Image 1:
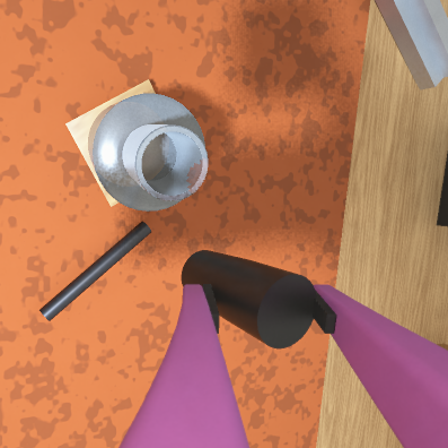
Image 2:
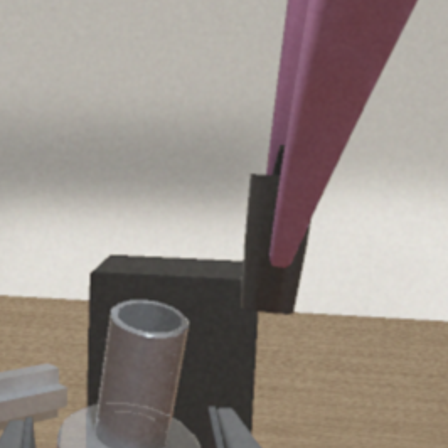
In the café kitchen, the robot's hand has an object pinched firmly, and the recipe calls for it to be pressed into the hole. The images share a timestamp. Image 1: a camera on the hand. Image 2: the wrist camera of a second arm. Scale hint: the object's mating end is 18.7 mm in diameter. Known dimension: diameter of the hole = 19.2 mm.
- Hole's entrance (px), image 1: (172,164)
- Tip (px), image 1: (202,273)
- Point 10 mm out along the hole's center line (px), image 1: (179,167)
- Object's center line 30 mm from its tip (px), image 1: (262,300)
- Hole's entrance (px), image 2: (149,317)
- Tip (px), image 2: (267,309)
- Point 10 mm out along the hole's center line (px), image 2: (154,286)
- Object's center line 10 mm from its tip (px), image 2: (271,277)
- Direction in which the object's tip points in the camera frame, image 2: [-0.11, 0.99, 0.09]
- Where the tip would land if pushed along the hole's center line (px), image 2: (264,320)
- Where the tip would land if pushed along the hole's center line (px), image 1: (199,270)

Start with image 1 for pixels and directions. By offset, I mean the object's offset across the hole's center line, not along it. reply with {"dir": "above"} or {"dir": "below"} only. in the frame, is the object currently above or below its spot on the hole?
{"dir": "below"}

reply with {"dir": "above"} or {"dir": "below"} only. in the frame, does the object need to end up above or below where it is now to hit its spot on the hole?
{"dir": "above"}

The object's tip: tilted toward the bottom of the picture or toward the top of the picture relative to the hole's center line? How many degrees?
Down, 2°

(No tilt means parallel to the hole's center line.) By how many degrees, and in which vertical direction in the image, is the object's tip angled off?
2° down

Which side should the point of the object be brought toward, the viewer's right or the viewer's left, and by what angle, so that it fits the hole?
The viewer's right, 18°

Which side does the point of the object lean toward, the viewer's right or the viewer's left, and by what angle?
The viewer's left, 18°

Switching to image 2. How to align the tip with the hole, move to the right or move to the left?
Left
